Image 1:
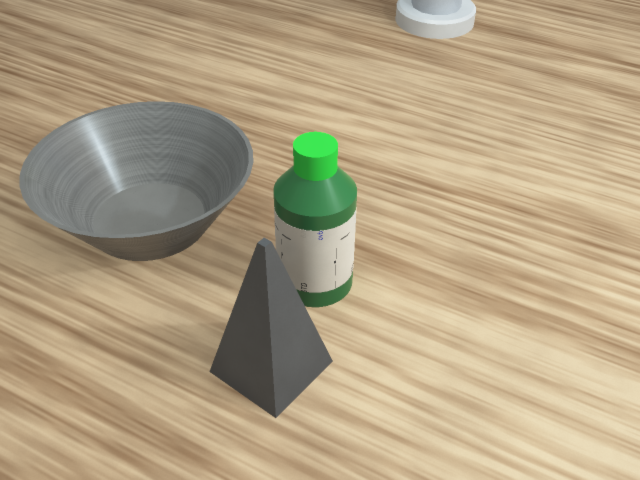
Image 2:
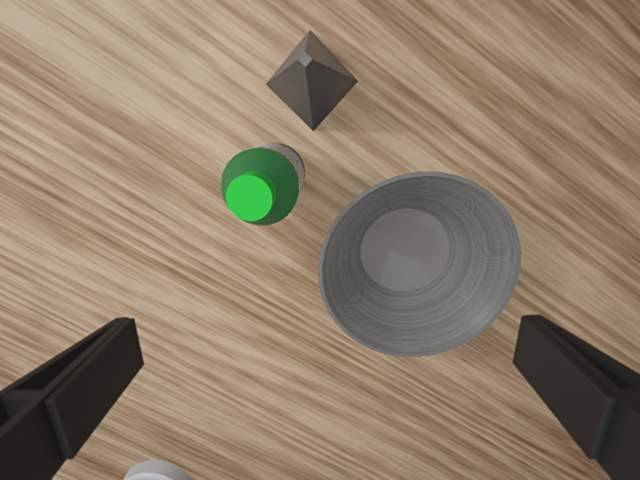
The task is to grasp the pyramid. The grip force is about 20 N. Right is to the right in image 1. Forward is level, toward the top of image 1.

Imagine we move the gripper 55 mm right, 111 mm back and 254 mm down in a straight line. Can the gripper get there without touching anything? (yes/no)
no
